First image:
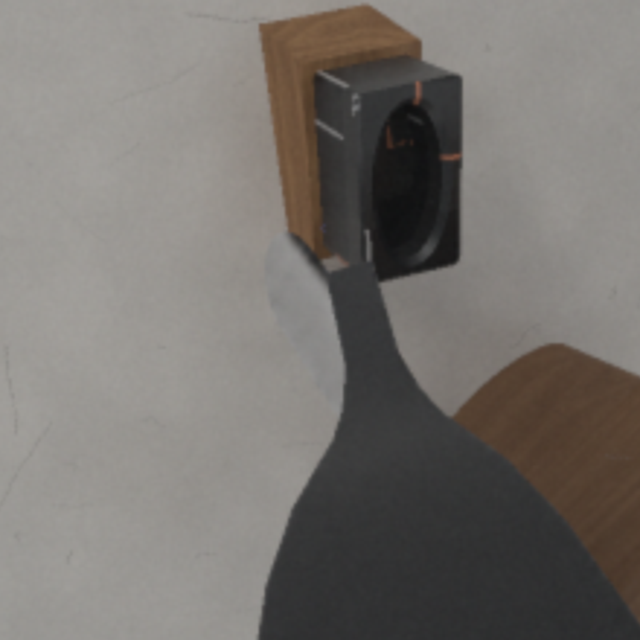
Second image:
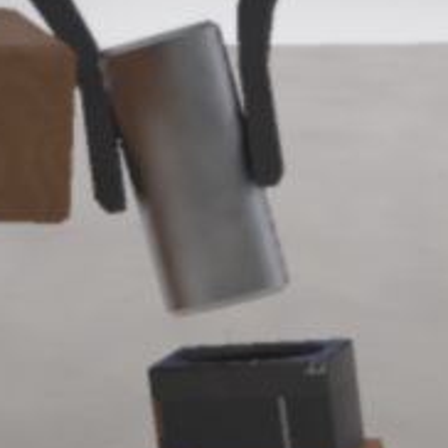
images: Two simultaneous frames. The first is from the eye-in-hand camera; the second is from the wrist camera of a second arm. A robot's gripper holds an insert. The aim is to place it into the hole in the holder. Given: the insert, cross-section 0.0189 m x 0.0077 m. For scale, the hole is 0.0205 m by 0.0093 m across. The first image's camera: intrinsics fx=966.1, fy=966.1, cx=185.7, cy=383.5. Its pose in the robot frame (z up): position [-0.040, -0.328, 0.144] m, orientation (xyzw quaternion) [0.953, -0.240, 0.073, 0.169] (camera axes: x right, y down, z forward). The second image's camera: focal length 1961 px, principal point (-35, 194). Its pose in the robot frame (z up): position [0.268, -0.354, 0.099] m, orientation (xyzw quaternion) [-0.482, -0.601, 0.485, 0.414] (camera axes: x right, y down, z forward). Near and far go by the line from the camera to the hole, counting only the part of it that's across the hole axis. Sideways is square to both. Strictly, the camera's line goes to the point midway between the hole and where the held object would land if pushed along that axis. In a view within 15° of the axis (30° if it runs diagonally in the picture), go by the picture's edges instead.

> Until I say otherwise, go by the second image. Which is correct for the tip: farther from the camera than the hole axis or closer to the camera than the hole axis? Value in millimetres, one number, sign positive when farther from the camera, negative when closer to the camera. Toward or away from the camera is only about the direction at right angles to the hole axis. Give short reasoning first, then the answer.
The second image: tip at (229, 304), hole at (249, 352)
The first image: tip at (295, 288), hole at (412, 185)
Let g be the gap along the axis, d the offset away from the second image's camera, and s the offset to the right in the second image
s ≈ -1.8 mm
In the second image it looks 7.4 mm out along the axis: 0.98 g + 0.2 d = 7.4
In the first image it looks 18.2 mm across the axis (down is positive): 0.87 d - 0.49 s = 18.2
Solving: g = 3.5 mm, d = 19.9 mm
So: 19.9
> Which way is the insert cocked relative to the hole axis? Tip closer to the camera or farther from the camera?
closer
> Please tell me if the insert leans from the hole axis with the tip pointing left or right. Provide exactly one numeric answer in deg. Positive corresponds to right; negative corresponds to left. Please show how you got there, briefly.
Tip at (229, 304)
30 mm back along its center line: (175, 107)
If it were straight, that would be at (203, 102)
The difference has a component of 28.3 px left
At about 6.9 px/mm, that's 28.3 / 6.9 = 4.1 mm
Its rear end leans asin(4.1 / 30) = 8° that way, so its tip points right
So: 8
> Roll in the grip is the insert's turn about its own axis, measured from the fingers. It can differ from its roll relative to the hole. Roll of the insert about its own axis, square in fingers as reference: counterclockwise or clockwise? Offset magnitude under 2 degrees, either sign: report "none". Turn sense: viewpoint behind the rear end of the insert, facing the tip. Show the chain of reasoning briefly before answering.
Across its tip, its midline runs from (177, 317) to (282, 291)
Square in the fingers, that would run from (177, 316) to (282, 291)
So it's rolled about 0°
So: none
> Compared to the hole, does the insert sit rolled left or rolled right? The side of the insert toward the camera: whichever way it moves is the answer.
right
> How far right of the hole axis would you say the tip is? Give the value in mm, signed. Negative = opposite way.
-1.8
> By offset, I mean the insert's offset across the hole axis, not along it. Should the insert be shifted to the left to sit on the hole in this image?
No
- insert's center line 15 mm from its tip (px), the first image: (341, 355)
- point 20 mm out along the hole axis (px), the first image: (493, 237)
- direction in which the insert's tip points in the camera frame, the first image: [-0.27, -0.58, 0.77]
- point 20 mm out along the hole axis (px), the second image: (230, 209)
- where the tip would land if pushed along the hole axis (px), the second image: (232, 328)
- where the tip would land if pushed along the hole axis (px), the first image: (285, 278)
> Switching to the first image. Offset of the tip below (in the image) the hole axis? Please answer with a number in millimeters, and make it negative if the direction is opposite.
19.1
